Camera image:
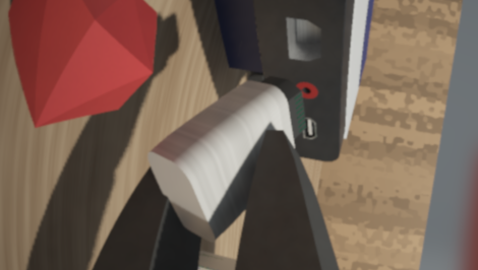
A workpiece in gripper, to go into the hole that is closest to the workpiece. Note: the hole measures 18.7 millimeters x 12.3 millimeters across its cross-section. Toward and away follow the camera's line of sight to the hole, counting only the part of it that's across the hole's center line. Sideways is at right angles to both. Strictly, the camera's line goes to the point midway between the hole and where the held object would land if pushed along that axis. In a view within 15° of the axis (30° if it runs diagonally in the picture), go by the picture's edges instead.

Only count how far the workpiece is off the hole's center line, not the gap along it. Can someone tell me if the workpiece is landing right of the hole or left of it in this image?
It's landing right of it.

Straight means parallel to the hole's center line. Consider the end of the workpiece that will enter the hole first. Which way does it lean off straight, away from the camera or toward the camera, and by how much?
Away from the camera, 9°

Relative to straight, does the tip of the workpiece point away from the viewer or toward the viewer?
away

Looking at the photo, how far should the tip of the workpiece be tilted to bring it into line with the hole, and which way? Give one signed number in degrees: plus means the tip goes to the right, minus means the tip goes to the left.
-23°

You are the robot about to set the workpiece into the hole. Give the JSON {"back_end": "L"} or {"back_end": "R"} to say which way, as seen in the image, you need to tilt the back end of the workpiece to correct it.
{"back_end": "R"}

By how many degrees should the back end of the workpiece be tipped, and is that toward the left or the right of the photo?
23°, toward the right.

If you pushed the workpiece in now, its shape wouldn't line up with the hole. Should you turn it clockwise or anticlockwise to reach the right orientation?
Turn it clockwise.

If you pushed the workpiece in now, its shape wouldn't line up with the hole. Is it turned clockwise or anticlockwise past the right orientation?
It's turned anticlockwise past it.

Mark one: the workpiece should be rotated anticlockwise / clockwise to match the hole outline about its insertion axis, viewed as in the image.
clockwise
